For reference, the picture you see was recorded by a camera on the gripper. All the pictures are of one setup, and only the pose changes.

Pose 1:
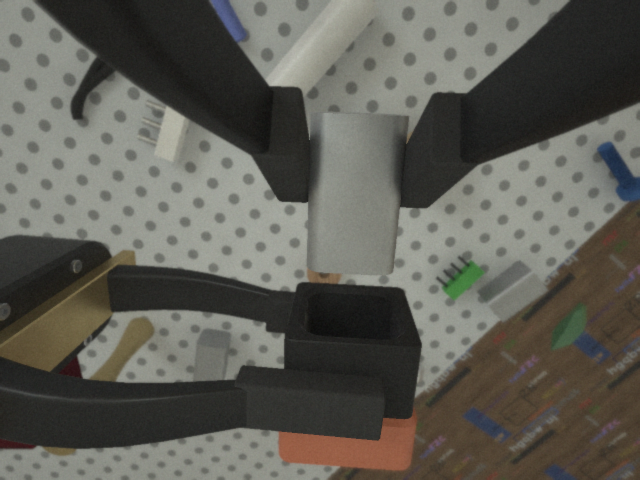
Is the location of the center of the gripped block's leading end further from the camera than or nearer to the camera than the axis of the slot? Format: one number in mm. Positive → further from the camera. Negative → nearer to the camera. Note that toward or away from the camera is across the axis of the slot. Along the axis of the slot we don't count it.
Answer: -1.2
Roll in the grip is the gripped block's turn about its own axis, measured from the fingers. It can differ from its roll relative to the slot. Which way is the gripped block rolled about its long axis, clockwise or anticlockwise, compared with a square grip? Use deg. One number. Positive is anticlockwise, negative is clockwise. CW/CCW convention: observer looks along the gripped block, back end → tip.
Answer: 0
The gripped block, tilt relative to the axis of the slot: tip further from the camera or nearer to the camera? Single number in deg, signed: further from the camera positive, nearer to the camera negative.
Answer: 0
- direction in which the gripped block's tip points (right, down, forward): [-0.04, 0.95, 0.32]

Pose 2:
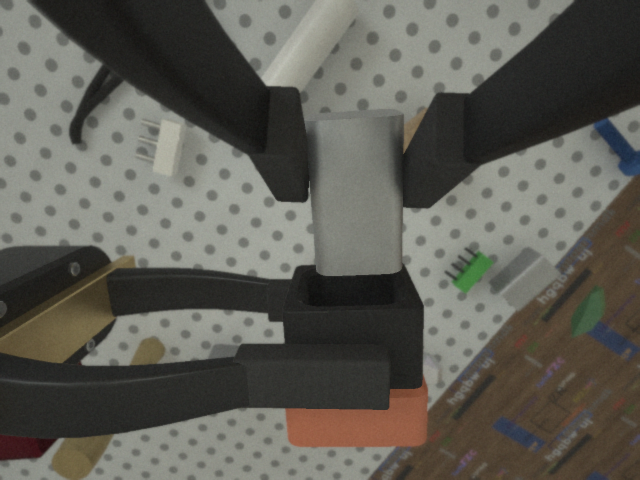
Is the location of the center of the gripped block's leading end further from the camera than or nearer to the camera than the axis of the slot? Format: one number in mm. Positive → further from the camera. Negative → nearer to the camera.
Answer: -0.1
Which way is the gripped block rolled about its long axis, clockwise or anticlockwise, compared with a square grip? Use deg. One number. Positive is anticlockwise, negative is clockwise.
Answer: 1
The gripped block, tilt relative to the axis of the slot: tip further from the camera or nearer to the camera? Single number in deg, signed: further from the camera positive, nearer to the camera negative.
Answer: 6
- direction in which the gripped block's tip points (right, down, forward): [0.07, 0.93, 0.37]

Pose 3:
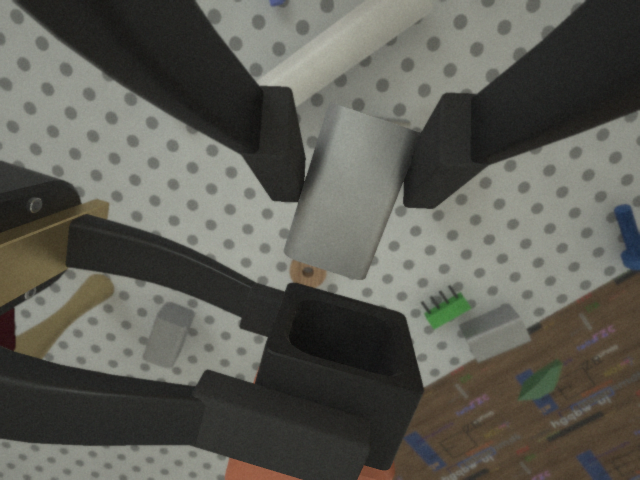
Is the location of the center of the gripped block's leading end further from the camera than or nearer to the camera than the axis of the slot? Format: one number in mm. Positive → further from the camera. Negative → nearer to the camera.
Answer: 16.4
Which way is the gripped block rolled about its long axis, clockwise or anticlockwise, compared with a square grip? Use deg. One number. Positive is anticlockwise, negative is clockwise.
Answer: -1
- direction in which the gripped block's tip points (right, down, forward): [-0.30, 0.90, 0.32]

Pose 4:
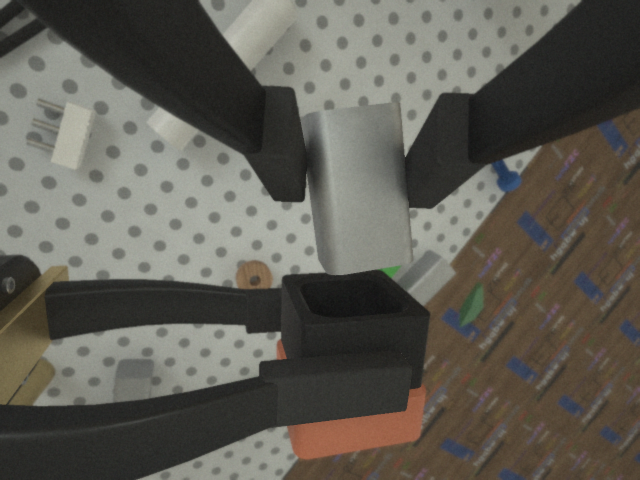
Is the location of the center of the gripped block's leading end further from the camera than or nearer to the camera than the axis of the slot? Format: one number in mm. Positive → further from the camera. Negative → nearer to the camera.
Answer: -6.6
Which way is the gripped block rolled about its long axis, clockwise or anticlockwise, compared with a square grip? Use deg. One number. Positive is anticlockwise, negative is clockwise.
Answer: 11
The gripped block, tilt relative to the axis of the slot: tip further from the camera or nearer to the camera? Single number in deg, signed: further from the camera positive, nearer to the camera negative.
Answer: -3
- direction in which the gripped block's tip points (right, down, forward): [0.13, 0.97, 0.20]

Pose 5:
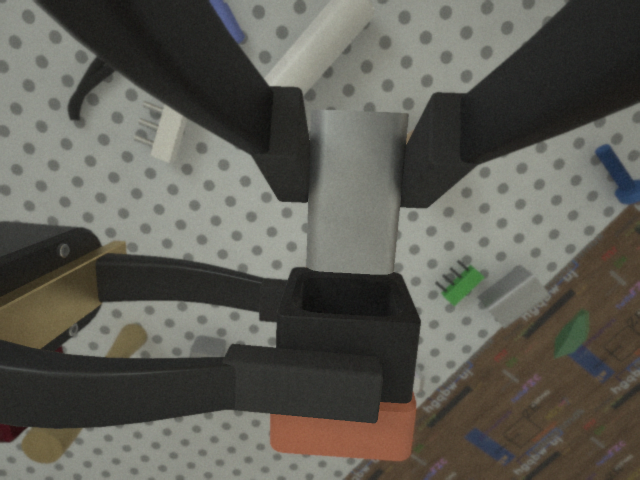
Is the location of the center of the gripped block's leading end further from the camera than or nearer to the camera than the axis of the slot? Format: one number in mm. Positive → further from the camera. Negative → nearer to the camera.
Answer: 0.0
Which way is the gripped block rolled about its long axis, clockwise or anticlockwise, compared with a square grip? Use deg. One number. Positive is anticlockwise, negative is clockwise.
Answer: 0
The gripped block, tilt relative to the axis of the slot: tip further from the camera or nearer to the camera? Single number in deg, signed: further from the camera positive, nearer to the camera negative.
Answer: 0
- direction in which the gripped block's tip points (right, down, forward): [-0.04, 0.96, 0.27]

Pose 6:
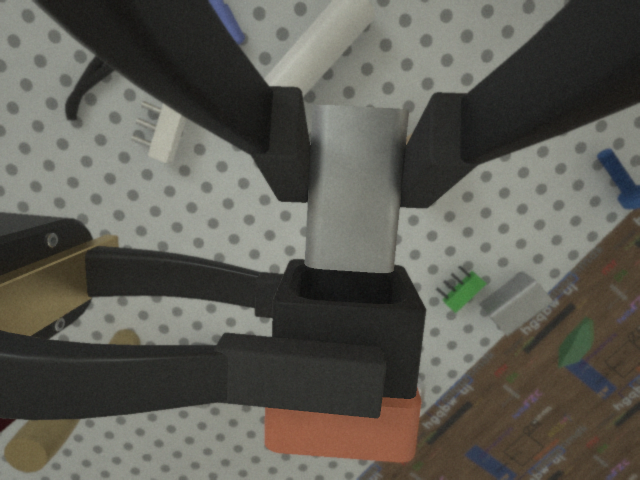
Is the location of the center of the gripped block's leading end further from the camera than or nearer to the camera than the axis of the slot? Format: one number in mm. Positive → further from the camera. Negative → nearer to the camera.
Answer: 2.8
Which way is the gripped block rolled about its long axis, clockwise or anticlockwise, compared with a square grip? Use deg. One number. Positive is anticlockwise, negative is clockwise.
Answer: 0
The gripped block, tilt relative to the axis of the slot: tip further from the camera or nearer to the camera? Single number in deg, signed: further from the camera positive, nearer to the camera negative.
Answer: -2
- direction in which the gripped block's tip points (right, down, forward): [-0.06, 0.98, 0.20]

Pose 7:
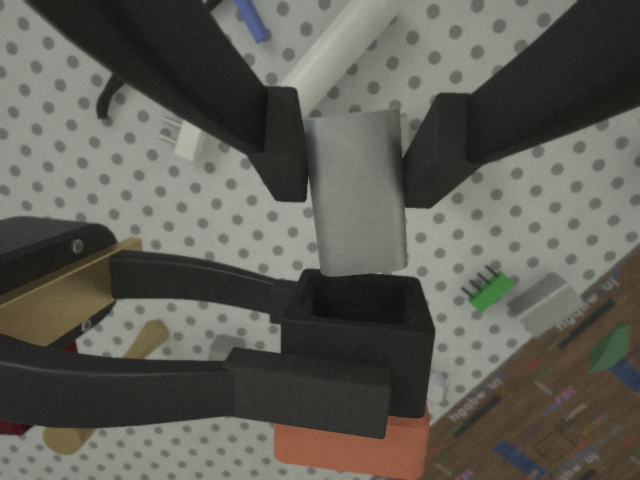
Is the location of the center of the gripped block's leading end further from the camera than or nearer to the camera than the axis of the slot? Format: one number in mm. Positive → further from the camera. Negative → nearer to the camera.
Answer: 7.7
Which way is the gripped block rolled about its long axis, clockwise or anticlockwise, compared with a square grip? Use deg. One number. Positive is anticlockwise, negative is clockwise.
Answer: 0
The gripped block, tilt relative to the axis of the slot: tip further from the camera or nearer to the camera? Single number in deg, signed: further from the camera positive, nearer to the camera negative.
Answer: 3
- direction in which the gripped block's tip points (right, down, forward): [0.12, 0.94, 0.31]

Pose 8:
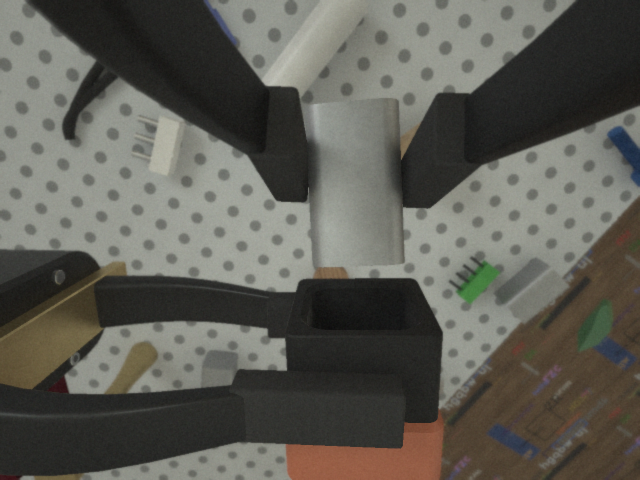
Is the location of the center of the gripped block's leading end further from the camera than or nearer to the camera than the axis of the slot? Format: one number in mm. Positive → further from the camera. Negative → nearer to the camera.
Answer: 4.1
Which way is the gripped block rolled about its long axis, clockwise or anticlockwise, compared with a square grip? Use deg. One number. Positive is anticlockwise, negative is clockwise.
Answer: -5
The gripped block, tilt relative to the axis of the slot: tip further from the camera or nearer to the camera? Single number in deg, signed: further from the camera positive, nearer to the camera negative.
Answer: -12
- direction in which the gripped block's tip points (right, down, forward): [0.05, 1.00, 0.06]
